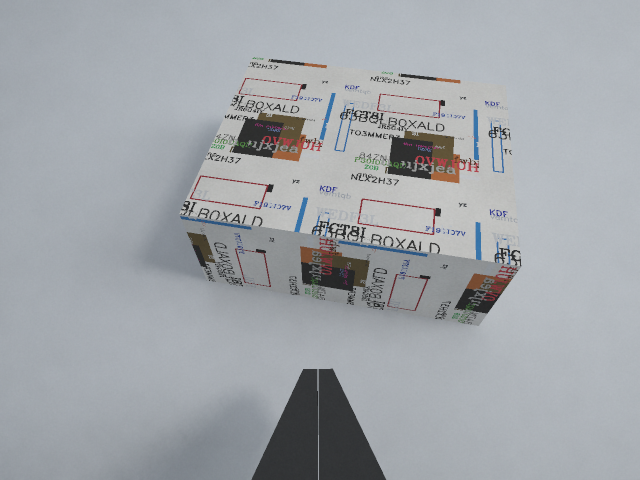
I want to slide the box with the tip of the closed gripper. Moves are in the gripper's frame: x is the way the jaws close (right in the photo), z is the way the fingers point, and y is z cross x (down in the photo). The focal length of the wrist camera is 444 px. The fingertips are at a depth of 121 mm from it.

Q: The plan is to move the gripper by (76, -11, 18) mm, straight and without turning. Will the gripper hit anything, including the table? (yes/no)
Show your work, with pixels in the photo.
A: Path of the gripper's tip: (318, 391) to (564, 323)
Height above the table: 31 mm to 27 mm
Nothing is in the way.
Answer: no

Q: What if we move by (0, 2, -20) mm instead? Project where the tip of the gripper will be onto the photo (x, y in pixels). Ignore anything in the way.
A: (318, 447)
